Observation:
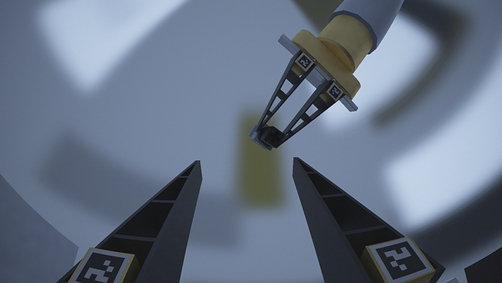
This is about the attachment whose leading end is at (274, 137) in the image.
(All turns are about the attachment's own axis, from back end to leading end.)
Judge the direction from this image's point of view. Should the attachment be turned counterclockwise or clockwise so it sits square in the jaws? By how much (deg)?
clockwise, 7°

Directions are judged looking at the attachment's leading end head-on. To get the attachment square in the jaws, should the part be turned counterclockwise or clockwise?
clockwise

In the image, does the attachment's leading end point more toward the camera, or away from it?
toward
